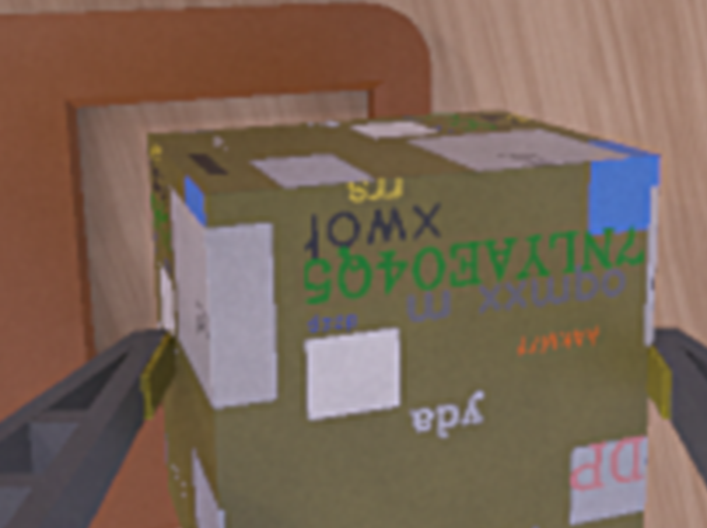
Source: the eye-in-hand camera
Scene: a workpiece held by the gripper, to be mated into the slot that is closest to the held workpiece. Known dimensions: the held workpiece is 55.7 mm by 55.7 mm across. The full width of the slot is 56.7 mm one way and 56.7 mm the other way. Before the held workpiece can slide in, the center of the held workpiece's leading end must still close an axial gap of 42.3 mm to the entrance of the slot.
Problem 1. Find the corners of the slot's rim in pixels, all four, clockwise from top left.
(77,109), (377,90), (382,366), (100,405)
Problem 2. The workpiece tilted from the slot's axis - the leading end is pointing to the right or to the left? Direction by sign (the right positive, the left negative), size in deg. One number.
-1
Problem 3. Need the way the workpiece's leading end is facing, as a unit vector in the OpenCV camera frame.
[-0.31, -0.20, 0.93]
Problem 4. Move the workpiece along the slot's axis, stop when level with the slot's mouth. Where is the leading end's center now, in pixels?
(272,236)
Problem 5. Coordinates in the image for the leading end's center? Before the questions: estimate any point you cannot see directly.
(336,297)
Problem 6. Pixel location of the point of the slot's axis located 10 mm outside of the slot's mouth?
(251,259)
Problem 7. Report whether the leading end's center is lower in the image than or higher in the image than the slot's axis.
higher
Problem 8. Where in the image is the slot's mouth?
(240,246)
